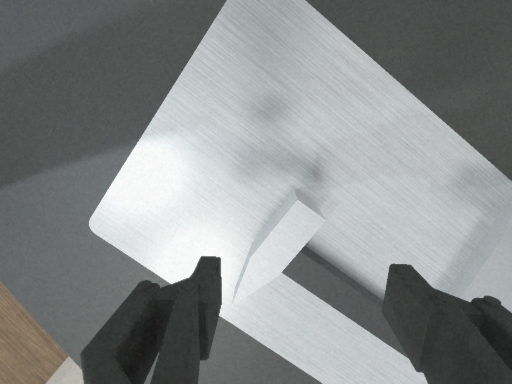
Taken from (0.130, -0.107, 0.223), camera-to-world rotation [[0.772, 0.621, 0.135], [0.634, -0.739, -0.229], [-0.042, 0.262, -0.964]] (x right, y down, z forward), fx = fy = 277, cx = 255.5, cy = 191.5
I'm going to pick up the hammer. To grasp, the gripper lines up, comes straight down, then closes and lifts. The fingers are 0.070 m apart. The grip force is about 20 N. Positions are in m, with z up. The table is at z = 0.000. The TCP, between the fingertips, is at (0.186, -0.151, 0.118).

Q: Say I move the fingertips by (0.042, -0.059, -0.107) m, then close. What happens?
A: A finger hits the hammer on the way in.

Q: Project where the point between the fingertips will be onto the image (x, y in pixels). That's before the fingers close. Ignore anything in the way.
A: (278, 285)
